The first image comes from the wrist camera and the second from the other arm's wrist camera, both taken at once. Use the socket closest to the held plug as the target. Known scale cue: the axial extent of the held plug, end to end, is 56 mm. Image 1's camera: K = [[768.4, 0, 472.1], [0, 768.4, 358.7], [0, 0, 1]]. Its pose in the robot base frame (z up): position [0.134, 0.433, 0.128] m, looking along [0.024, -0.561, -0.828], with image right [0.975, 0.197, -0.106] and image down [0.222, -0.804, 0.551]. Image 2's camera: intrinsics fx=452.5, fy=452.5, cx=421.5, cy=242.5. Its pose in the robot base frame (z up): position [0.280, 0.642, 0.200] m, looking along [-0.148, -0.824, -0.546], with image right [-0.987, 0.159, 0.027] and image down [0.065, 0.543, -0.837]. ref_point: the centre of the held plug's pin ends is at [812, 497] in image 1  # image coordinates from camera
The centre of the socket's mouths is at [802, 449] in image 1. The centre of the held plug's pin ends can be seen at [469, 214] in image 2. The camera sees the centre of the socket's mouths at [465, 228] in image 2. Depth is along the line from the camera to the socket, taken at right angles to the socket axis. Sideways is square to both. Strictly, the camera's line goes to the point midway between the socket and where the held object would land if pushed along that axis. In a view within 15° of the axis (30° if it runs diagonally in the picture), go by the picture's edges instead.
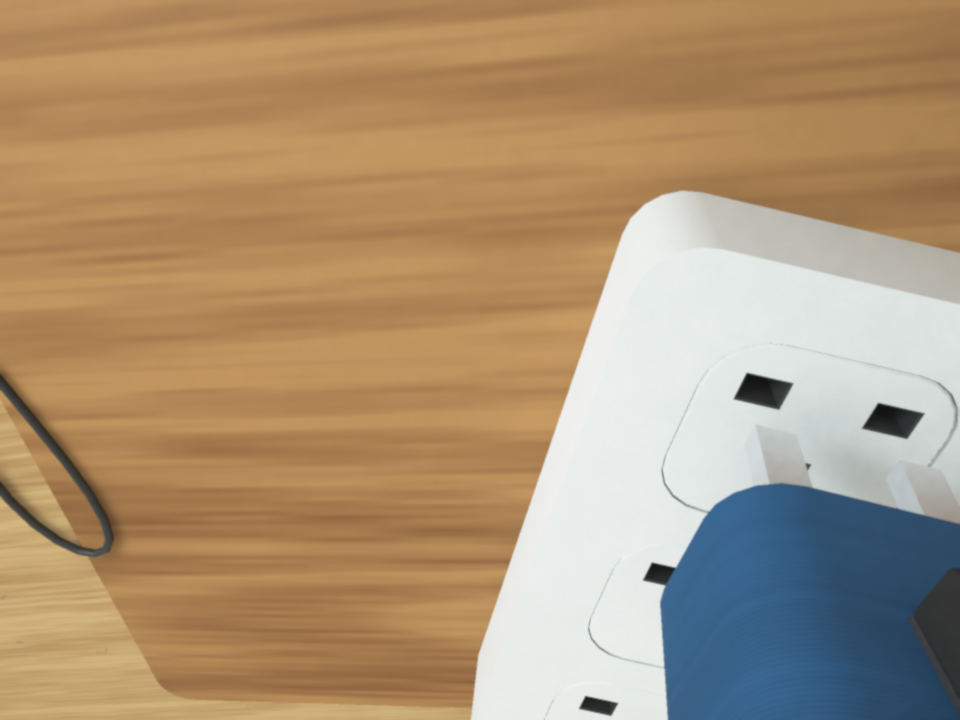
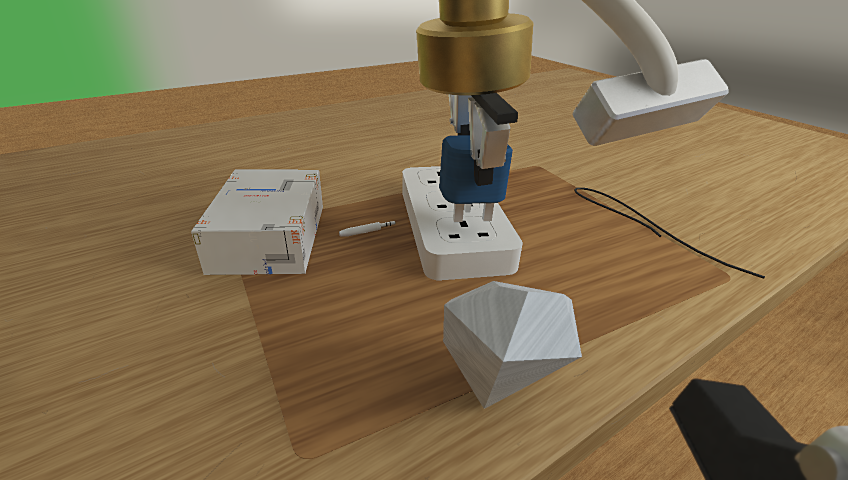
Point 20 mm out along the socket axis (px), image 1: [836, 536]
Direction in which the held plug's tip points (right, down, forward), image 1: [0.14, -0.58, 0.80]
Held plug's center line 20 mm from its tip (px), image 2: [471, 190]
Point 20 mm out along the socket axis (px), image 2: [467, 205]
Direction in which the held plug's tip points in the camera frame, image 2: [-0.05, 0.86, 0.51]
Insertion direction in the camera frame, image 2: [-0.03, 0.84, 0.55]
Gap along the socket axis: 12.0 mm
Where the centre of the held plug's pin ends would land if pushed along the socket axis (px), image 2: [467, 228]
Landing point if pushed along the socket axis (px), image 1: [793, 447]

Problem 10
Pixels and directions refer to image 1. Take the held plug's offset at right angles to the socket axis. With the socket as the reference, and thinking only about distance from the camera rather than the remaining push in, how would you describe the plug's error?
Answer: Closer to the camera than the target

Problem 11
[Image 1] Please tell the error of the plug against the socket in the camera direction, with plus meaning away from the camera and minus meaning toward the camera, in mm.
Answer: -0.9 mm

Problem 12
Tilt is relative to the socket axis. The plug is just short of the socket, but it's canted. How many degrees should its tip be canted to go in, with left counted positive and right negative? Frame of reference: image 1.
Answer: +3°

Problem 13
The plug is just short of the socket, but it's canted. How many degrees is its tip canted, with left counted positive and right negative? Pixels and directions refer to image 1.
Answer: -3°

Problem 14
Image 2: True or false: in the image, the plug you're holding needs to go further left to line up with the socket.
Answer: True

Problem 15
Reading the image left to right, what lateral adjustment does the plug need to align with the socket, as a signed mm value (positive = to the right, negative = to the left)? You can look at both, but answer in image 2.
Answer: -1.4 mm
